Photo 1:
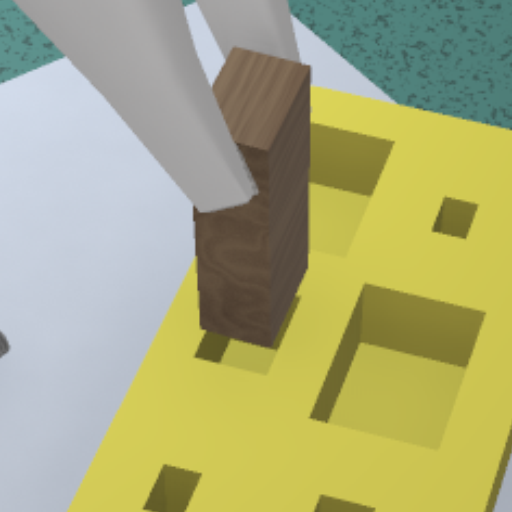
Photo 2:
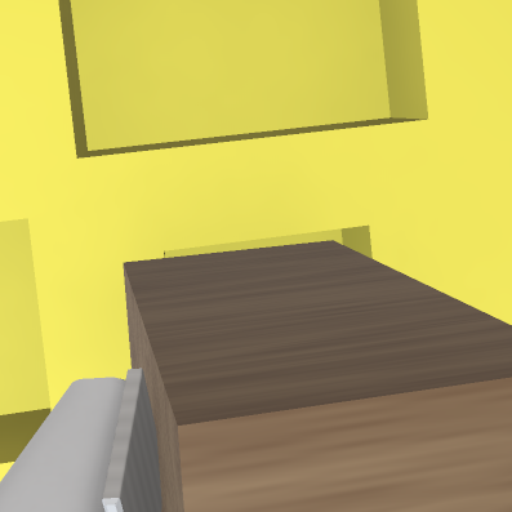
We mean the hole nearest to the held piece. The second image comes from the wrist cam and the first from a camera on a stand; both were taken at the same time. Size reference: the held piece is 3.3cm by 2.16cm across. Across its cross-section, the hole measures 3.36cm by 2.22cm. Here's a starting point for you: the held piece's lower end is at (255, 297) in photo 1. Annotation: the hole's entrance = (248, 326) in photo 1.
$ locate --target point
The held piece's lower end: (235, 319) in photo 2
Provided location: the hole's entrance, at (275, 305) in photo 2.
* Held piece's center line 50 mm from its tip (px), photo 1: (252, 176)
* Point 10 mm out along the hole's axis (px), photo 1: (248, 302)
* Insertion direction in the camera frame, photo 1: [-0.05, 0.63, 0.78]
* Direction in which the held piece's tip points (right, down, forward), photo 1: [-0.03, 0.57, 0.82]
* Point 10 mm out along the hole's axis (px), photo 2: (283, 319)
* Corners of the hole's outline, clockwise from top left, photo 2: (163, 251), (369, 225), (382, 357), (179, 387)
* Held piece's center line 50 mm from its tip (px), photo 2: (313, 418)
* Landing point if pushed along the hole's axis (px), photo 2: (233, 312)
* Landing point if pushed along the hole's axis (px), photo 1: (254, 310)
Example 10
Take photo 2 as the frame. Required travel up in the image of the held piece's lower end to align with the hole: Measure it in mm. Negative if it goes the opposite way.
0.9
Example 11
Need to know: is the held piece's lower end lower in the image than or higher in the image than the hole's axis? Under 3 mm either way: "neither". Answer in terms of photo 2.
neither
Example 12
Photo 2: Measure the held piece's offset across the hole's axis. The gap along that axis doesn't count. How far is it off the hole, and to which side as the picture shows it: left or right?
6.9 mm to the left
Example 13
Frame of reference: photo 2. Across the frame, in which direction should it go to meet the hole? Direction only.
right
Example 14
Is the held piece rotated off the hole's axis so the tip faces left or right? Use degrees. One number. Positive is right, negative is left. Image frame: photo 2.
-5
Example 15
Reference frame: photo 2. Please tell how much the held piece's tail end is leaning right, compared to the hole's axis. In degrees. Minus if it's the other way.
5
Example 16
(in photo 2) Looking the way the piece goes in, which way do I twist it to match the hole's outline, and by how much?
Counterclockwise, 2°
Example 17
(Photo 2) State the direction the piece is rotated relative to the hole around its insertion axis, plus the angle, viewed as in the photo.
clockwise, 2°
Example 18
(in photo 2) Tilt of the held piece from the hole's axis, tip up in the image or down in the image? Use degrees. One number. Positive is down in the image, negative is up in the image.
1
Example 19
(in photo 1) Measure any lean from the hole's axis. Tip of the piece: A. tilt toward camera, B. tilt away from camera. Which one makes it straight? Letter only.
A
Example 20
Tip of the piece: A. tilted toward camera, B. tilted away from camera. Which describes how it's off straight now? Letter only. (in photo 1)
B
